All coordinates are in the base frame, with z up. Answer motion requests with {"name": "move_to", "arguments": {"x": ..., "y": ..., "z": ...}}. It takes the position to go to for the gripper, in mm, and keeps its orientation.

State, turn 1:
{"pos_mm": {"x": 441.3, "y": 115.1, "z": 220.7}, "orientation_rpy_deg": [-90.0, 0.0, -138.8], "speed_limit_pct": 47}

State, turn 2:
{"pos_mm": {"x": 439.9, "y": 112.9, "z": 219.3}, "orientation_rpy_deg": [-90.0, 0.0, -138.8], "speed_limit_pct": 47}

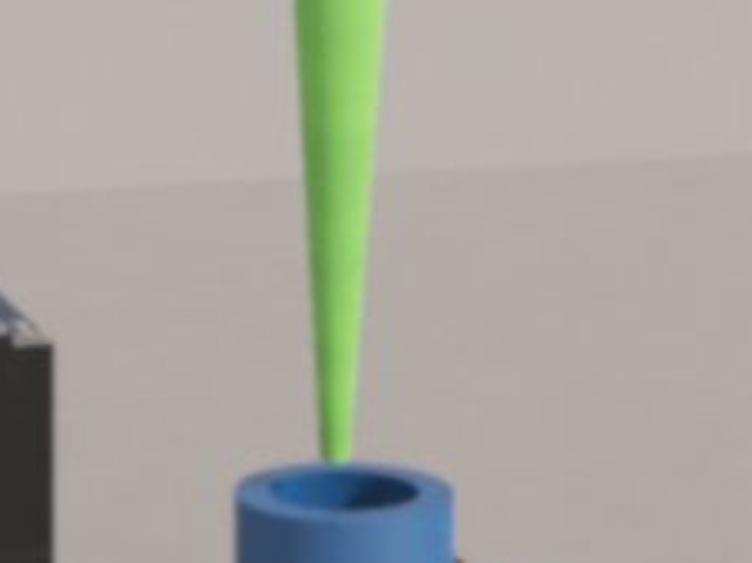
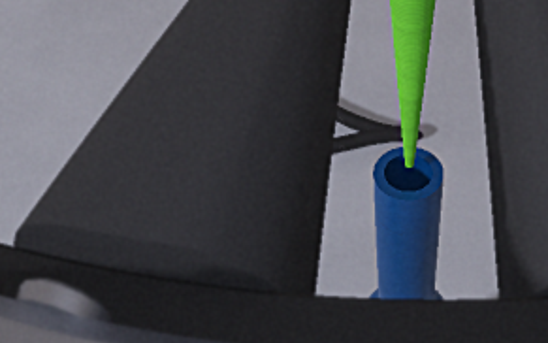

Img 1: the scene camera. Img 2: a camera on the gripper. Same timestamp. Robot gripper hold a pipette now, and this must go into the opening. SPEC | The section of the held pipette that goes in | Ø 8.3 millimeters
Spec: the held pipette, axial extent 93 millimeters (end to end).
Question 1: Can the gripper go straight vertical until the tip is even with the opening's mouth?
{"name": "move_to", "arguments": {"x": 439.9, "y": 112.9, "z": 217.3}}
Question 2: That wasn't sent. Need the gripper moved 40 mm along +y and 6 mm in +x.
{"name": "move_to", "arguments": {"x": 445.9, "y": 152.9, "z": 219.3}}
